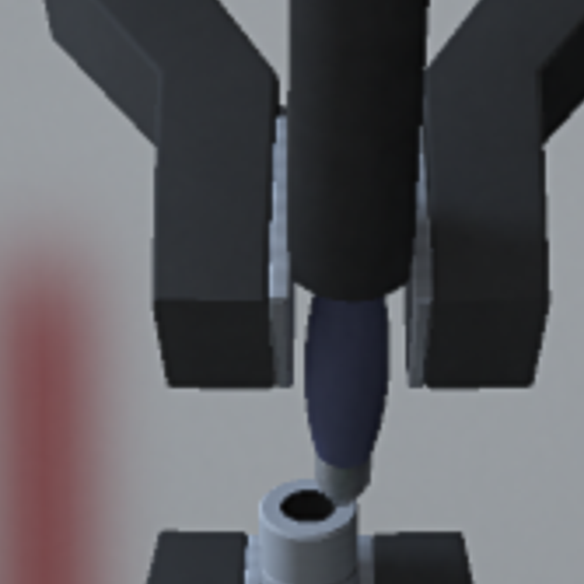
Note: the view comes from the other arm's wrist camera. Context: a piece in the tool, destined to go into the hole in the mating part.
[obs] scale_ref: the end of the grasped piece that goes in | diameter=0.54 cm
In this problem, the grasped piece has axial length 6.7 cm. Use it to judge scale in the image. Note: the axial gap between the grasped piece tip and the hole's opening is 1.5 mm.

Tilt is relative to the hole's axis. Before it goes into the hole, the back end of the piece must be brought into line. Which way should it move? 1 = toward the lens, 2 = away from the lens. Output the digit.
2
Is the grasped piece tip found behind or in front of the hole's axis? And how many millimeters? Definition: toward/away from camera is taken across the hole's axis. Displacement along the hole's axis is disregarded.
0.8 mm in front
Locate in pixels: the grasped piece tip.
[342, 498]
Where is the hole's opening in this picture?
[308, 506]
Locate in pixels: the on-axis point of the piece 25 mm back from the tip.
[349, 295]
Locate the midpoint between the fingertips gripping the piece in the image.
[350, 347]
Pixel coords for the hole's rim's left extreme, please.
[280, 506]
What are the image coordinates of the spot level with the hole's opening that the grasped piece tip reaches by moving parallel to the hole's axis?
[342, 510]
